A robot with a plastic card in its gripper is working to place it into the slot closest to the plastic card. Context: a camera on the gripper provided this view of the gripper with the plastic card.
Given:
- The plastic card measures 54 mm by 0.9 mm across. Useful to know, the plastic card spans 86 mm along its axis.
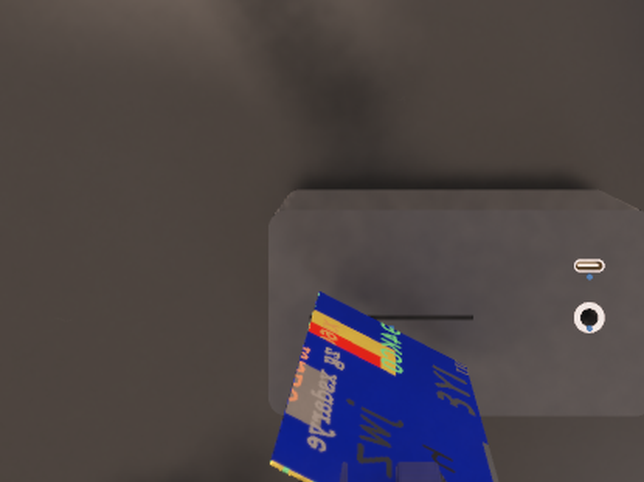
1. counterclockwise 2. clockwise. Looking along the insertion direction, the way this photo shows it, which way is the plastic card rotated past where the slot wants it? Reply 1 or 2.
2

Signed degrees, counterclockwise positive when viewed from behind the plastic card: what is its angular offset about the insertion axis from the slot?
-27

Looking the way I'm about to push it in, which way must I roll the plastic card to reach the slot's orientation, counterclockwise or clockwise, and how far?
Counterclockwise, 27°.

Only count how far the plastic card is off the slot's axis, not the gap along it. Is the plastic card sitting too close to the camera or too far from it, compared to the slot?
Too far
